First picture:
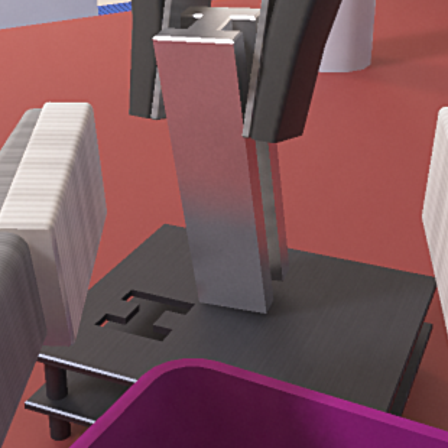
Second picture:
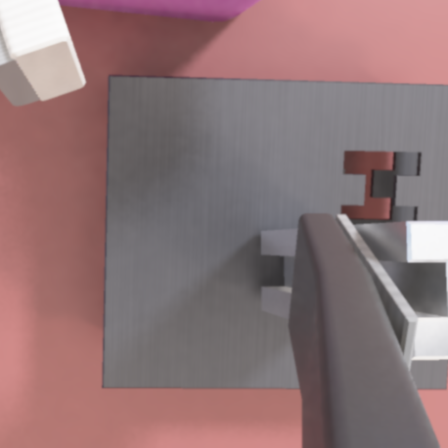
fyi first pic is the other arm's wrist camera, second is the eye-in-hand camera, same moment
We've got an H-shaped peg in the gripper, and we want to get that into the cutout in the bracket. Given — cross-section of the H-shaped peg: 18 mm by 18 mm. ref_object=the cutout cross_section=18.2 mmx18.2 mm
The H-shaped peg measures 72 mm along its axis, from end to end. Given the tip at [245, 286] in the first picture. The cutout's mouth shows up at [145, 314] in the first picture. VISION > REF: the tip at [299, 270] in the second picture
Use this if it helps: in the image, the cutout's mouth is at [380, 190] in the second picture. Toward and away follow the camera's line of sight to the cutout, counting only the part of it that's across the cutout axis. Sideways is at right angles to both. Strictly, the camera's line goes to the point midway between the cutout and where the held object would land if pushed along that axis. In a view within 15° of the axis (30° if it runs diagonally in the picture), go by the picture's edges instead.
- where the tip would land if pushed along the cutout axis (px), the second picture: [296, 268]
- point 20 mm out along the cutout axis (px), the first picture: [143, 241]
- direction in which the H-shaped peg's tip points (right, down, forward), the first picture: [0.10, 0.84, 0.53]
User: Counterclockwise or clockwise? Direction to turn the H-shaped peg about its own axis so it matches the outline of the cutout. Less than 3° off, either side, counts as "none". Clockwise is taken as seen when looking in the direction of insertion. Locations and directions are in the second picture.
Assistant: none
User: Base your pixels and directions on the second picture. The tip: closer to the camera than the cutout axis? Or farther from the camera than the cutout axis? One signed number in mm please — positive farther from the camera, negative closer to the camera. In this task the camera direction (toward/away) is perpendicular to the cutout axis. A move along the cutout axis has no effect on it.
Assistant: -8.3
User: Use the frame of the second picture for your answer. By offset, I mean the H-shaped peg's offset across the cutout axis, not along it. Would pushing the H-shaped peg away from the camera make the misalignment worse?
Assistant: No
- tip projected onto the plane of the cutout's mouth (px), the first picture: [245, 294]
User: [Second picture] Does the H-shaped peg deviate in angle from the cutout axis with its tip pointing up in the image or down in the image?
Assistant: down
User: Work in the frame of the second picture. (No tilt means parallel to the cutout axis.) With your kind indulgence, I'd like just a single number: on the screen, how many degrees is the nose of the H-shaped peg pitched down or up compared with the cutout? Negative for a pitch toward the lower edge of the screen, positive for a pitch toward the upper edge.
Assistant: -11°
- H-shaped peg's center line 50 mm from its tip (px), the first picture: [221, 113]
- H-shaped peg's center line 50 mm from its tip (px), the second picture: [399, 281]
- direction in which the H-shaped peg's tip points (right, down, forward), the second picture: [-0.12, 0.08, 0.99]
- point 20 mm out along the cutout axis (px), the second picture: [417, 202]
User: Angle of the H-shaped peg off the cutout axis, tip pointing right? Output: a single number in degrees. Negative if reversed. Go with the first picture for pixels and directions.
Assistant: 8
